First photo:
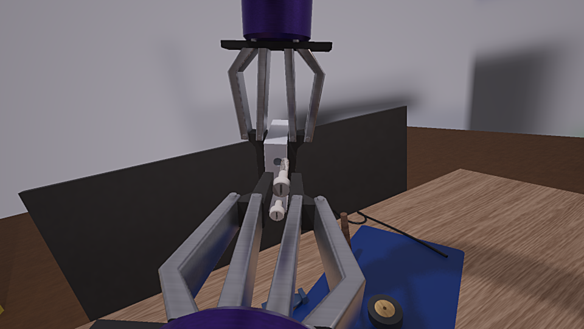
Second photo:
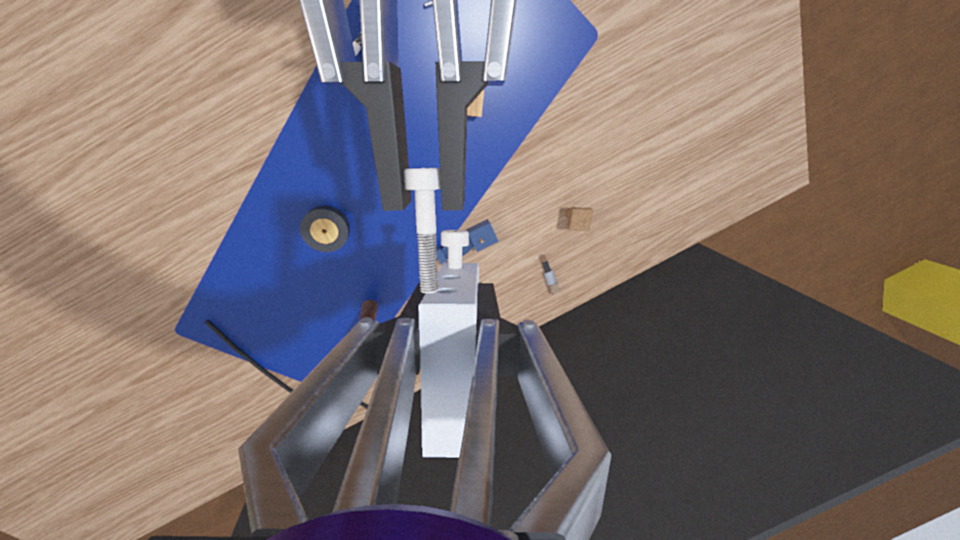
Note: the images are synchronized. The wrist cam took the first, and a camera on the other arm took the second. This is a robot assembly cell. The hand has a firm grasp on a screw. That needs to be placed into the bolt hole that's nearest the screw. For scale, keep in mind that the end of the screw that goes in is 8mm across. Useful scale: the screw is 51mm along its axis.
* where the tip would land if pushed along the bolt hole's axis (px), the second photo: [429, 291]
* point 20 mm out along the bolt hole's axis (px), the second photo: [445, 245]
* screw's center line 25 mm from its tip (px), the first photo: [283, 173]
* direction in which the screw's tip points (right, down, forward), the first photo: [0.04, -0.45, 0.89]
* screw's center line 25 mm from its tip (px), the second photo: [426, 233]
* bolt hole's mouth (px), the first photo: [278, 162]
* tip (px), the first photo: [285, 161]
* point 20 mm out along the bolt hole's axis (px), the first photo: [275, 172]
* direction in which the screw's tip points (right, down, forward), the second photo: [0.01, 0.96, 0.27]
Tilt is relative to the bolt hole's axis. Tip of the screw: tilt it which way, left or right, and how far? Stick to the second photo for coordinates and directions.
2° to the left
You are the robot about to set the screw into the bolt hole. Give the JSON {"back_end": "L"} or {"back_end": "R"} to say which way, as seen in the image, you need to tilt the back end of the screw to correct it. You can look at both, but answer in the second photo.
{"back_end": "R"}
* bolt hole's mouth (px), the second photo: [446, 290]
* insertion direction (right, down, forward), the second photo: [-0.01, 0.98, 0.21]
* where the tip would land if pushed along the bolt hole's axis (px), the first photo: [285, 161]
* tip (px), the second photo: [429, 290]
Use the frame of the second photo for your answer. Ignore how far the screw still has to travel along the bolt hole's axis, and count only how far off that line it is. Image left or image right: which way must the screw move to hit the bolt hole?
Image right
